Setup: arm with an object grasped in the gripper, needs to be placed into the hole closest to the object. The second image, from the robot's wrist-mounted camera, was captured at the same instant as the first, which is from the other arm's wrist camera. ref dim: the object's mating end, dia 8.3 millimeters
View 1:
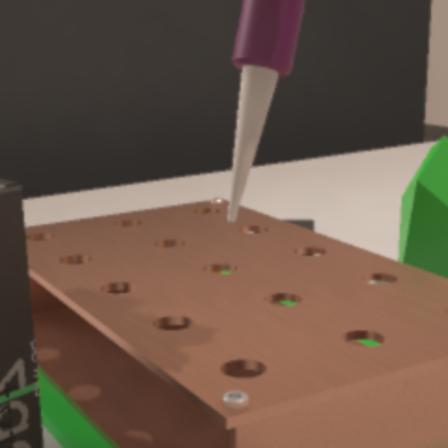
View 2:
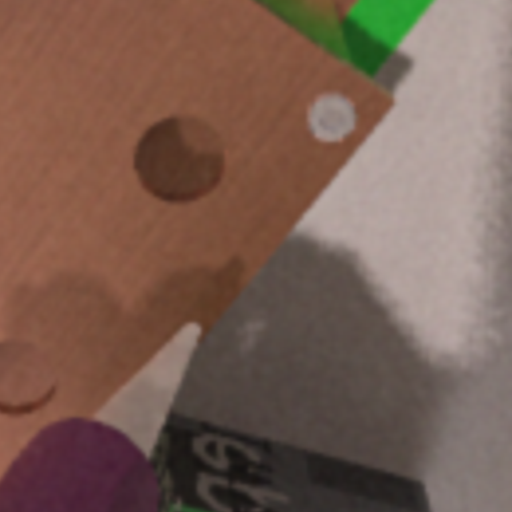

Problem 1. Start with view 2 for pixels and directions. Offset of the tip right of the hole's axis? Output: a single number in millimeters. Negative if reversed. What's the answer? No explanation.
-0.6
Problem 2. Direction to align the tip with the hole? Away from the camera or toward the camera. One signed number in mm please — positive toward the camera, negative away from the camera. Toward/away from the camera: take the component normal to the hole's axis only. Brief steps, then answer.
View 2: tip at [193, 329], hole at [180, 160]
View 1: tip at [231, 221], hole at [243, 368]
Let g be the gap along the axis, d the offset away from view 2's camera, and s the offset to the right in view 2
s ≈ -0.6 mm
In view 2 it looks 17.5 mm out along the axis: 0.42 g + 0.91 d = 17.5
In view 1 it looks 33.4 mm out along the axis: 0.92 g + 0.11 d - 0.39 s = 33.4
Solving: g = 35.7 mm, d = 2.7 mm
=> 2.7
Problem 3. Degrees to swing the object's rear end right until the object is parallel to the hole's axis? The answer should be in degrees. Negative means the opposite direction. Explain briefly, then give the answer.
Tip at [193, 329]
30 mm back along its center line: [107, 456]
If it were straight, that would be at [210, 486]
The difference has a component of 98.5 px left
At about 10.6 px/mm, that's 98.5 / 10.6 = 9.3 mm
Its rear end leans asin(9.3 / 30) = 18° that way, so its tip points right
=> 18
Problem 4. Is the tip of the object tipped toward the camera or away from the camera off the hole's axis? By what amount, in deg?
7° away
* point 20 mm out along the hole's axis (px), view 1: [242, 289]
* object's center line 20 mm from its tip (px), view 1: [248, 135]
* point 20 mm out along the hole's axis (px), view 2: [189, 236]
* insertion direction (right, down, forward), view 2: [-0.02, -0.63, 0.77]
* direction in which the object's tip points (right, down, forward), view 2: [0.30, -0.54, 0.78]
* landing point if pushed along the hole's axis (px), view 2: [177, 183]
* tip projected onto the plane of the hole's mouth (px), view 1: [232, 366]
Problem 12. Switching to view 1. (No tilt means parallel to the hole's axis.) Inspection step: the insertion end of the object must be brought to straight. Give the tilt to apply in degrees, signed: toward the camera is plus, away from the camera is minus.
-16°
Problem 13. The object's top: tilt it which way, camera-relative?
Toward the camera.
